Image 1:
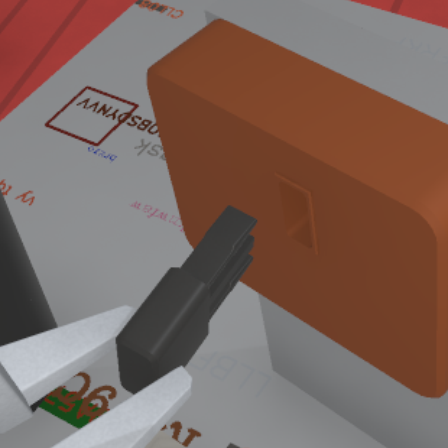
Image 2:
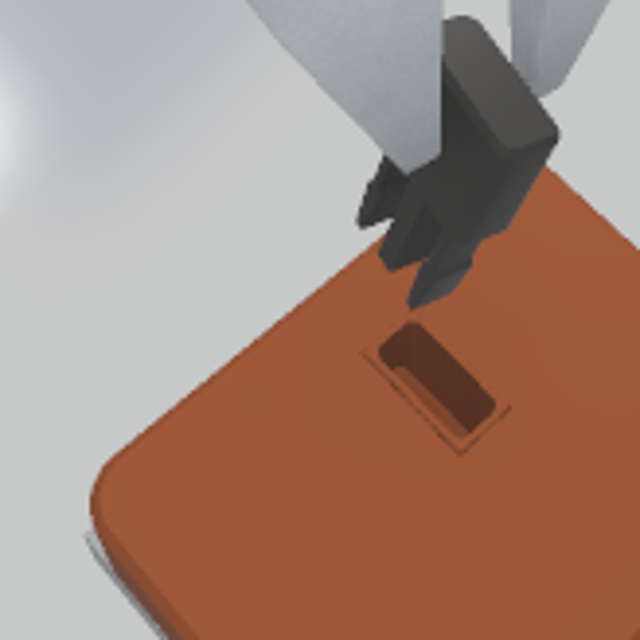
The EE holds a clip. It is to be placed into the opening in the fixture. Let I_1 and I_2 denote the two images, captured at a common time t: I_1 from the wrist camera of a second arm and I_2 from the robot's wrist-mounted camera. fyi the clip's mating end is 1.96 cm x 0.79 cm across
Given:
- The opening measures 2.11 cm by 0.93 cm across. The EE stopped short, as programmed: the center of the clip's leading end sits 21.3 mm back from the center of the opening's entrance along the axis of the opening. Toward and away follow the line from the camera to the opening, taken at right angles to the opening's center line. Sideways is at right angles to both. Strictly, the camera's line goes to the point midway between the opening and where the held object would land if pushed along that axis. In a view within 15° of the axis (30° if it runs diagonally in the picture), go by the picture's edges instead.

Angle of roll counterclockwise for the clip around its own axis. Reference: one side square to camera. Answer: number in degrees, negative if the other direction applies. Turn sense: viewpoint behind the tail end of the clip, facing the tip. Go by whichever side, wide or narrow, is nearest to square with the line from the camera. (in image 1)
+18
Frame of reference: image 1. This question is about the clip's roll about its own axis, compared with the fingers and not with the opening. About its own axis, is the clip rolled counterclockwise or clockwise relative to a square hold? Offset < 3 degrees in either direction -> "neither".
neither
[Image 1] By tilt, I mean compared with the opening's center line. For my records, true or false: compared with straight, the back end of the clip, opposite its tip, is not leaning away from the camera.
True
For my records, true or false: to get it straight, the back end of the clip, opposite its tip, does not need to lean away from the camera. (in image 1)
False
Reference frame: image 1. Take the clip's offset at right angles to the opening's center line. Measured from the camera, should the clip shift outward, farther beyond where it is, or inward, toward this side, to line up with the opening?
Outward
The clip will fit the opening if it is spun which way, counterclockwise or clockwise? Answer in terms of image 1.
counterclockwise
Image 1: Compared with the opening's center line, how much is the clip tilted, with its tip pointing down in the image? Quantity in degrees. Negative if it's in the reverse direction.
-10
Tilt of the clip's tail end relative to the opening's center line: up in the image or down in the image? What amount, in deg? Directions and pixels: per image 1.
10 degrees down
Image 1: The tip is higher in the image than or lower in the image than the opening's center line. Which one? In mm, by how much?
5.8 mm higher
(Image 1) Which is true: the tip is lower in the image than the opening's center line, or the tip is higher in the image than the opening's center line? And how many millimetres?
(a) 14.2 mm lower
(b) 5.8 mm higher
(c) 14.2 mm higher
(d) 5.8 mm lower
b
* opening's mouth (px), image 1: (295, 215)
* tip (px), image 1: (240, 233)
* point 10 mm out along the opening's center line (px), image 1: (270, 238)
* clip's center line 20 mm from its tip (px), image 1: (196, 293)
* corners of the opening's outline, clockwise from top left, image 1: (278, 179), (305, 194), (312, 250), (286, 234)
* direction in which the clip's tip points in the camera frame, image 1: [0.49, -0.69, 0.53]
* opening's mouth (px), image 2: (436, 378)
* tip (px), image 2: (403, 256)
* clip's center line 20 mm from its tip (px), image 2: (438, 184)
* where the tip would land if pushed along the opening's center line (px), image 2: (392, 310)
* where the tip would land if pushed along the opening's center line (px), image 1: (299, 182)
